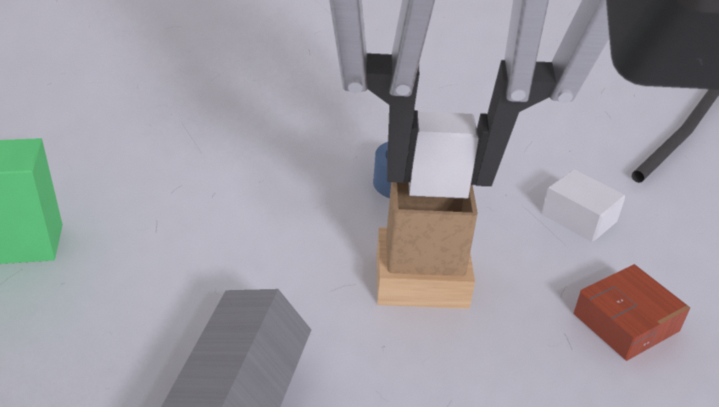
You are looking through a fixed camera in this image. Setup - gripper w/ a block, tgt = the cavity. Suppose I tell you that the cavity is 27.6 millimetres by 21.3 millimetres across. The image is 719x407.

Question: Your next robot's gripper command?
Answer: It's lined up and straight, so slide it straight in.
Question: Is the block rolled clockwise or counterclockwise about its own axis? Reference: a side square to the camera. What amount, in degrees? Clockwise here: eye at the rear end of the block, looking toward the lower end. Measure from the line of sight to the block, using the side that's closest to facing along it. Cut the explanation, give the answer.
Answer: counterclockwise, 9°
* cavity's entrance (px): (433, 193)
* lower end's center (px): (437, 186)
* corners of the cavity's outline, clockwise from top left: (396, 175), (467, 178), (472, 212), (398, 209)
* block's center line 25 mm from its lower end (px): (445, 130)
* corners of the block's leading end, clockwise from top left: (410, 174), (461, 176), (464, 198), (411, 195)
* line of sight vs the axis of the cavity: 53°
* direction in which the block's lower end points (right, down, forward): [-0.05, 0.78, 0.62]
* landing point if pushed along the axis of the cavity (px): (436, 192)
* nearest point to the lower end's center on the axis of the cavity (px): (434, 186)
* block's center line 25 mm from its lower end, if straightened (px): (445, 130)
